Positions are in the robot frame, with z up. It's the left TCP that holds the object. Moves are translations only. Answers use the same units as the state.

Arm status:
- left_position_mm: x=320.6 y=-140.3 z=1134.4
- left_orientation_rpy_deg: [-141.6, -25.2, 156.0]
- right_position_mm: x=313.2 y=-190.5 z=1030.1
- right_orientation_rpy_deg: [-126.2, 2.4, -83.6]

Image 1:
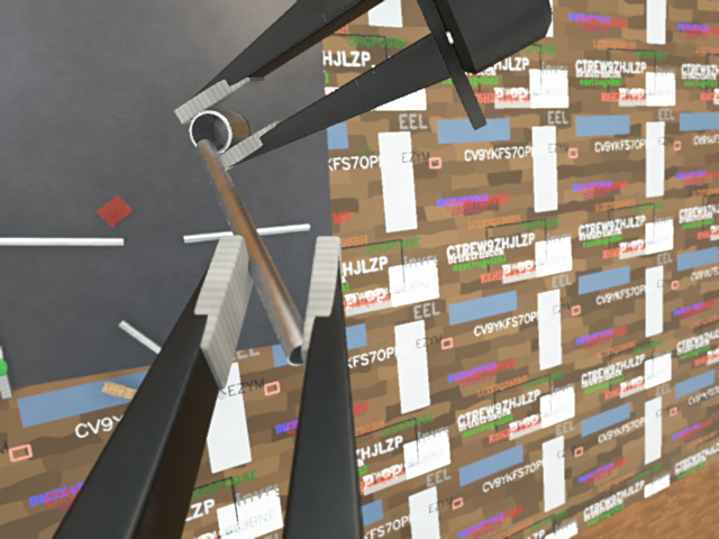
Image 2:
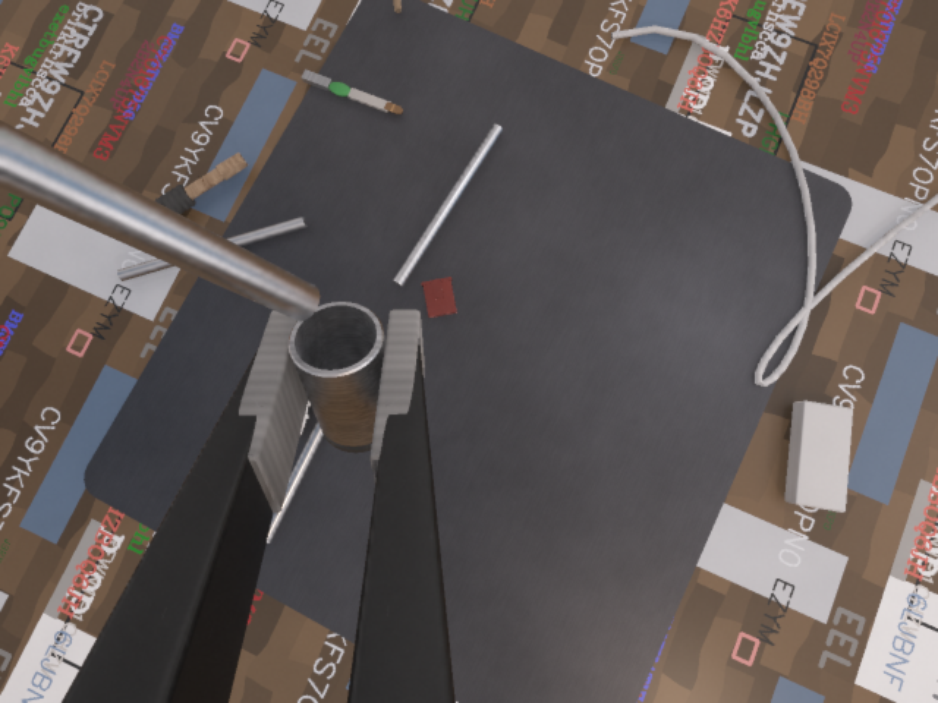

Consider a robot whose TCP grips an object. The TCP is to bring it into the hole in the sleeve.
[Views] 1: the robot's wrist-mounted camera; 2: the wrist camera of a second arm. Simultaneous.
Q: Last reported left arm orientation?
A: [-141.6, -25.2, 156.0]
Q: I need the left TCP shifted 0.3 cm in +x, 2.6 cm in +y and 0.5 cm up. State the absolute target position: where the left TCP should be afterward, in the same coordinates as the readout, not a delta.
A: x=323.6 y=-114.3 z=1139.4
